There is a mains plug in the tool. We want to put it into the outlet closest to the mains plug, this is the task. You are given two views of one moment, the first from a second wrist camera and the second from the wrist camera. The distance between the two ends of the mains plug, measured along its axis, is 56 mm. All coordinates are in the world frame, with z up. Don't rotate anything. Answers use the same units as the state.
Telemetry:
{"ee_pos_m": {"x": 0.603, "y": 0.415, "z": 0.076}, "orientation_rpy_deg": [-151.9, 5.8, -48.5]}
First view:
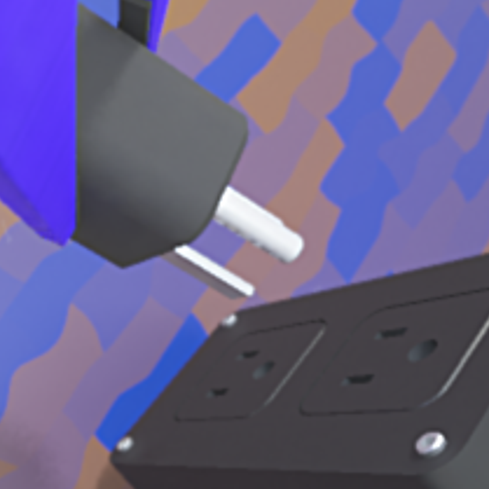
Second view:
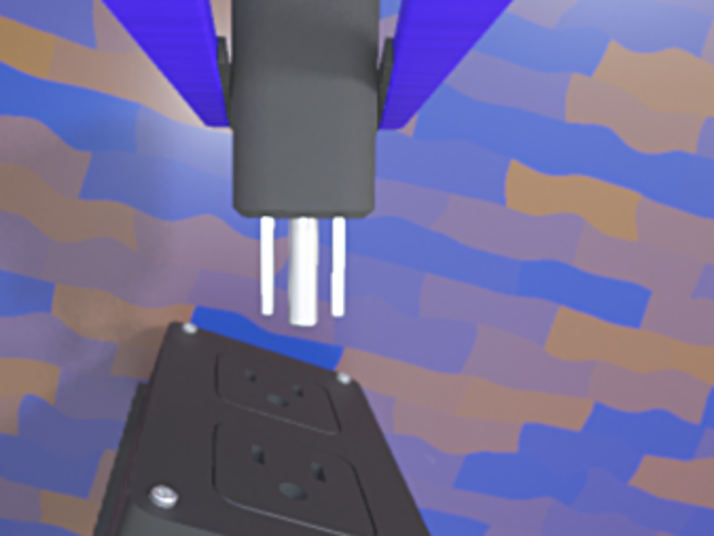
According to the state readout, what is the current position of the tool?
{"x": 0.603, "y": 0.415, "z": 0.076}

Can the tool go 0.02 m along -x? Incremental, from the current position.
{"x": -0.020, "y": 0.000, "z": 0.000}
